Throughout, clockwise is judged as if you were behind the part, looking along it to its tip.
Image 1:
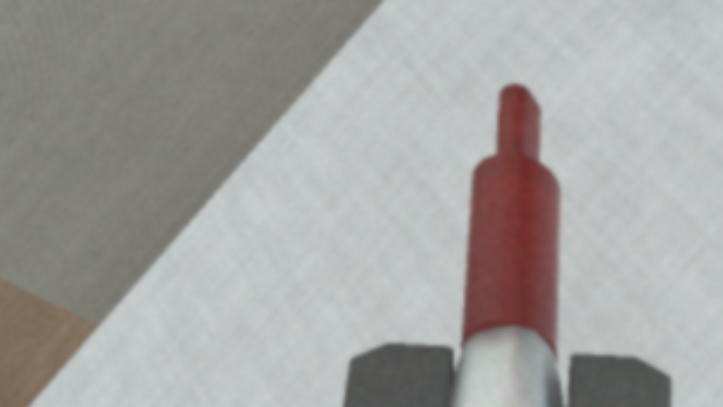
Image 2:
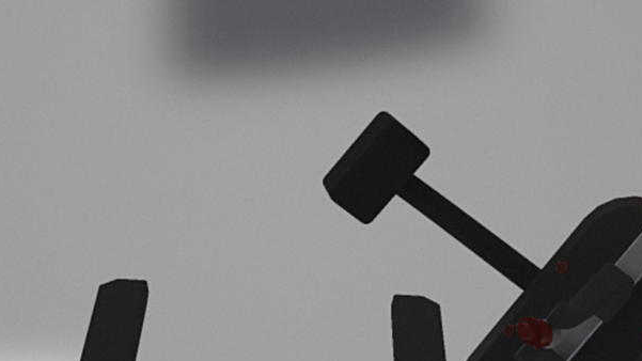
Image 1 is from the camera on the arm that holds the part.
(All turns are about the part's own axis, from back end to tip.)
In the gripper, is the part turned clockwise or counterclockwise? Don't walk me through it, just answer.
Counterclockwise
